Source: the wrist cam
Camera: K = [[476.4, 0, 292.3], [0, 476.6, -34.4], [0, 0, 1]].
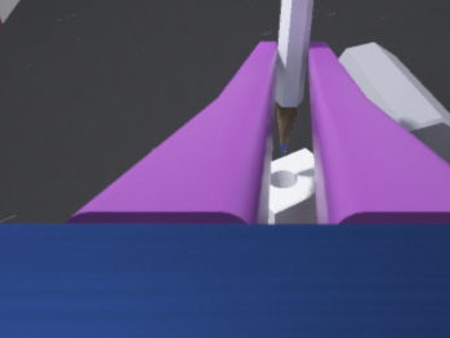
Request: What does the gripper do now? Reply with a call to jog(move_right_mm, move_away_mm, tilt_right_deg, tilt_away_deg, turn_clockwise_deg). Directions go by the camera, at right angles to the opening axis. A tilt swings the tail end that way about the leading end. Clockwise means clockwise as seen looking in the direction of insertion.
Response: jog(0.0, -0.1, -5, 9, 0)
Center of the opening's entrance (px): (283, 178)
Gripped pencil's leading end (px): (283, 154)
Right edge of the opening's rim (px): (297, 177)
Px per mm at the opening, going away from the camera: 1.7
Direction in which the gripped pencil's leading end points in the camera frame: [-0.08, 0.94, 0.34]
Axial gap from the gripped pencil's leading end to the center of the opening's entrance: 10 mm
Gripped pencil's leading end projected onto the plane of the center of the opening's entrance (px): (283, 177)
